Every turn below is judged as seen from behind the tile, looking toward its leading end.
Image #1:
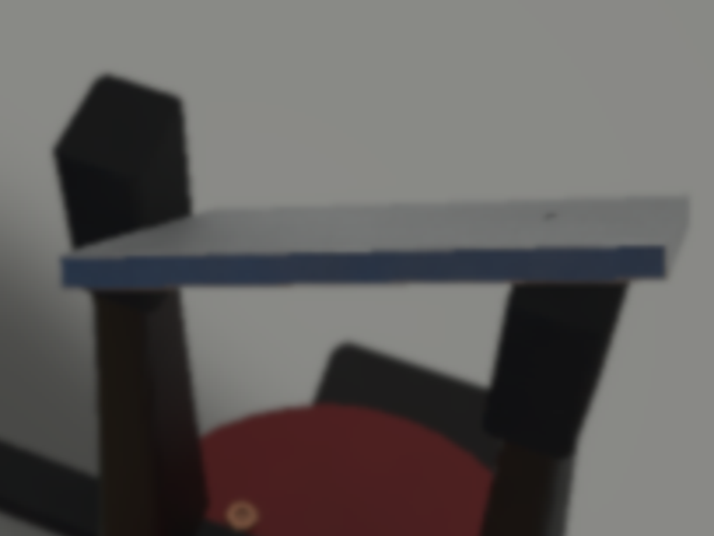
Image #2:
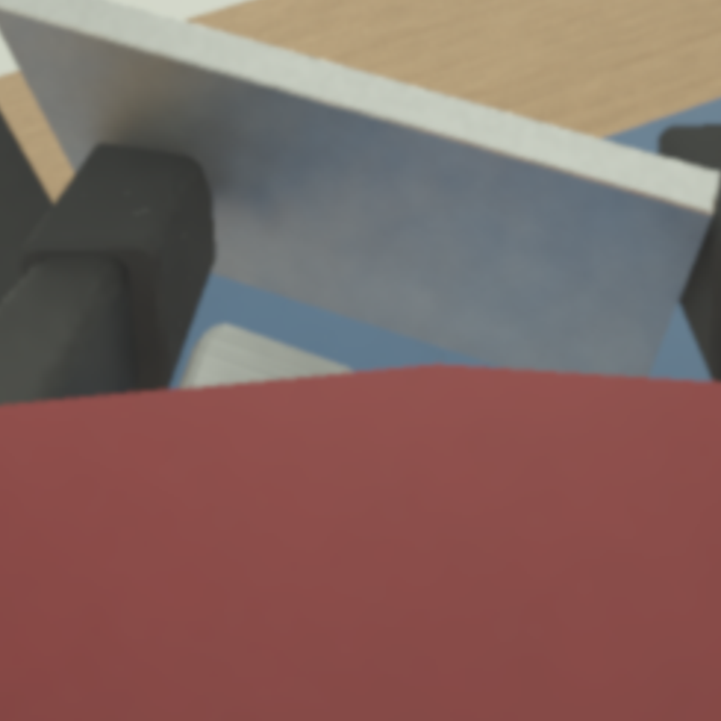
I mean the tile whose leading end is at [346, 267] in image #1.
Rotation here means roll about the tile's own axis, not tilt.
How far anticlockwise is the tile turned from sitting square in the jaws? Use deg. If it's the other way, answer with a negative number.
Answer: -20
